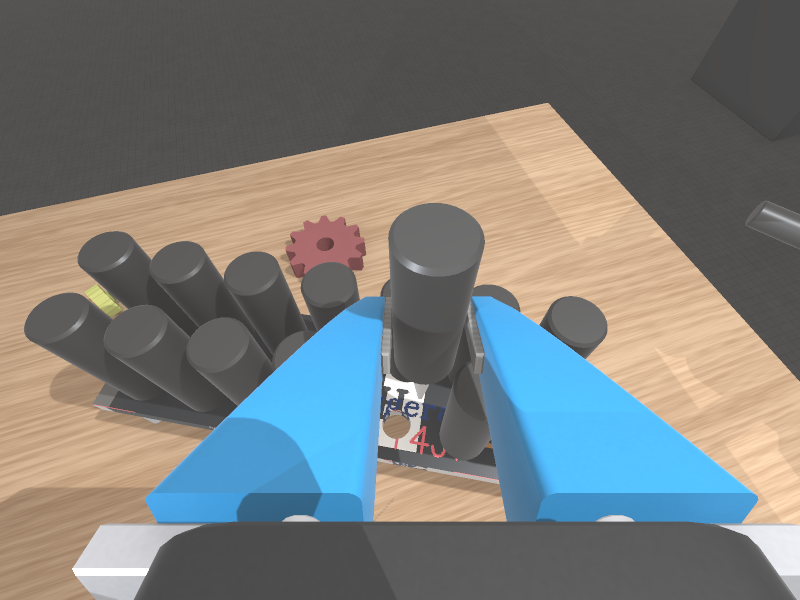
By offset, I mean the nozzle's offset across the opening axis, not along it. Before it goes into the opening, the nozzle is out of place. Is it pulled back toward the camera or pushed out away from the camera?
Pushed out
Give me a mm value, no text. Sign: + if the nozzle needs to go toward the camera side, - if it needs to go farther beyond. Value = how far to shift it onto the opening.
6.7
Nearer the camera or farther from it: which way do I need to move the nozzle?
Nearer the camera.
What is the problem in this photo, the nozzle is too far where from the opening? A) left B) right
B
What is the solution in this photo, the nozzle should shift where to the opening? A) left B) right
A
